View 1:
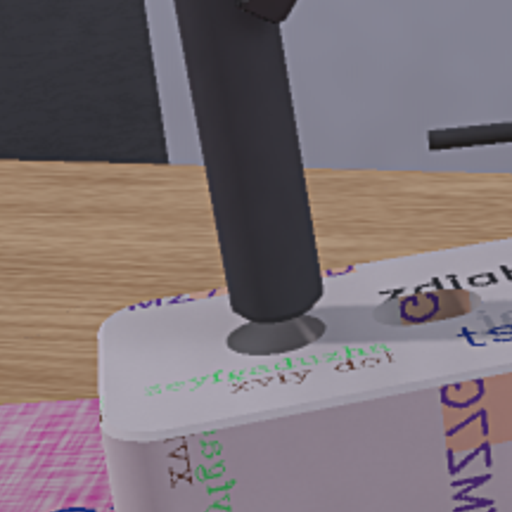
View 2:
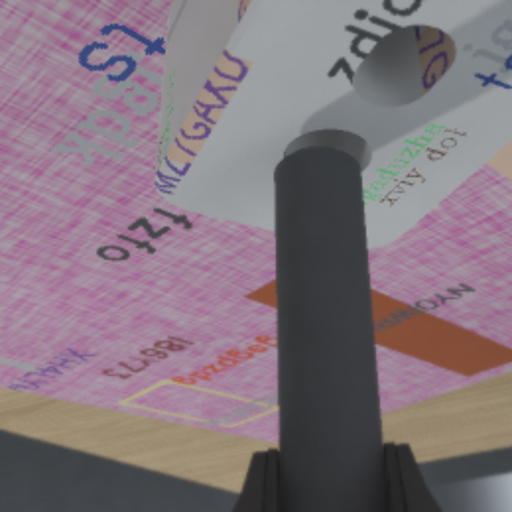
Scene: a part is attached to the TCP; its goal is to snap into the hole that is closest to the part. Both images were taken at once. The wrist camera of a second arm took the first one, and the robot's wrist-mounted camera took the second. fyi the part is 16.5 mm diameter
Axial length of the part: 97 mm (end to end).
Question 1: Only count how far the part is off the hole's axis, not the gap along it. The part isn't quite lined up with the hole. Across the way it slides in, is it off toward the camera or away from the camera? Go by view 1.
away
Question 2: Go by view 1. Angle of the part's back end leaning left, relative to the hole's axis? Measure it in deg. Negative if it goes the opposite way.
2
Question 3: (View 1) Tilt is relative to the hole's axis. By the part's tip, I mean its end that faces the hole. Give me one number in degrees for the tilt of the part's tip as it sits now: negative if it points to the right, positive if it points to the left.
-2°
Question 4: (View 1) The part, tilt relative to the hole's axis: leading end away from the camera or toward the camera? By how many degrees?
Away, 1°
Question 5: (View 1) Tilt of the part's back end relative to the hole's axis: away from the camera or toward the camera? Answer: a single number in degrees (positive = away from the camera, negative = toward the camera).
-1
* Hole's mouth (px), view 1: [276, 334]
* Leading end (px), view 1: [279, 307]
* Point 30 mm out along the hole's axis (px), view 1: [254, 174]
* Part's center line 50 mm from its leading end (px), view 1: [232, 40]
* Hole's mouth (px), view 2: [327, 157]
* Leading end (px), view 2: [317, 164]
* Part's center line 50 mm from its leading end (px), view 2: [330, 426]
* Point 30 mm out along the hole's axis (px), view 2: [335, 295]
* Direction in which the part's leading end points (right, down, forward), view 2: [-0.05, -0.89, 0.45]
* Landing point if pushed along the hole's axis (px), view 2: [316, 149]
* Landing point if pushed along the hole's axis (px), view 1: [281, 326]
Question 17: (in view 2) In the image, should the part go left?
No
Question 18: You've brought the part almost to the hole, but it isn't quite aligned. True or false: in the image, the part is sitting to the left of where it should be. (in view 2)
True
